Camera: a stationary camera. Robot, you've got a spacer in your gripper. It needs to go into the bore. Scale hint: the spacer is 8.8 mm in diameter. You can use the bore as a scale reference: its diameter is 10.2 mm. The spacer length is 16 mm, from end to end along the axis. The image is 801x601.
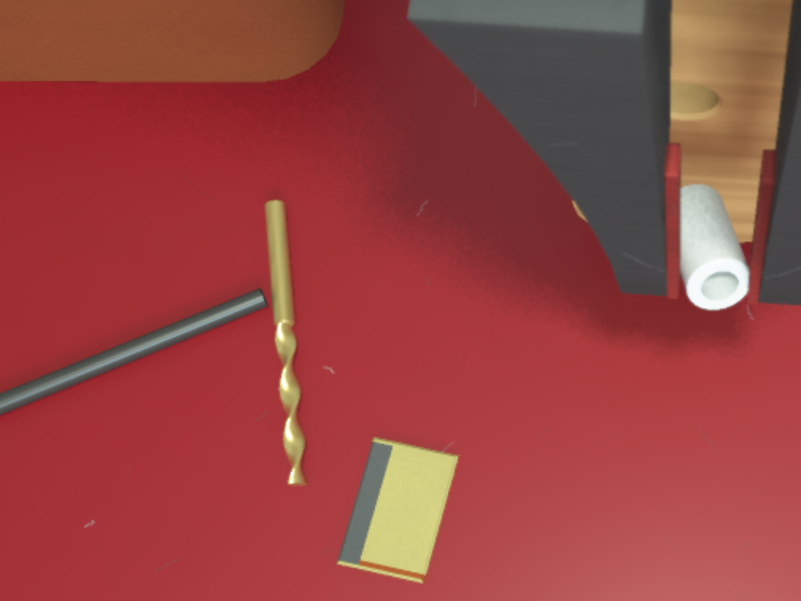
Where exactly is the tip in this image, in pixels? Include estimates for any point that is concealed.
(692, 209)

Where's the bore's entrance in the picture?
(683, 101)

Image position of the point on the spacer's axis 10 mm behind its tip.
(708, 255)

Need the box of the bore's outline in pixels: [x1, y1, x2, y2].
[648, 84, 718, 118]

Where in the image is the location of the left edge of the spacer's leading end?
(661, 212)

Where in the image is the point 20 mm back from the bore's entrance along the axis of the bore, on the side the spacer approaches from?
(672, 229)

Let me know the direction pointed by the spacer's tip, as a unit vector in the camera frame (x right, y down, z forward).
[-0.21, -0.69, 0.69]

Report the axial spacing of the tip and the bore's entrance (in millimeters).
17.3 mm

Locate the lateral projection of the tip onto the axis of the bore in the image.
(674, 212)

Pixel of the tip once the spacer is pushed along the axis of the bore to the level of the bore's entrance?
(700, 98)

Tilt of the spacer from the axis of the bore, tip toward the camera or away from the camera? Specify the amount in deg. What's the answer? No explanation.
away, 28.4°

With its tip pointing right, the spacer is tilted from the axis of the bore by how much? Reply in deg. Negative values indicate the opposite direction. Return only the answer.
-15.6

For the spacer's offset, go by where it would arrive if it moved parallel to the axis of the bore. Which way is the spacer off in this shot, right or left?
It's off to the right.

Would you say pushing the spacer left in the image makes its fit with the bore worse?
No

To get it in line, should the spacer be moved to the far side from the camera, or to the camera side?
To the far side from the camera, 1.4 mm.

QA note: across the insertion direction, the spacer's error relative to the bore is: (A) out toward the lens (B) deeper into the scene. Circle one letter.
A
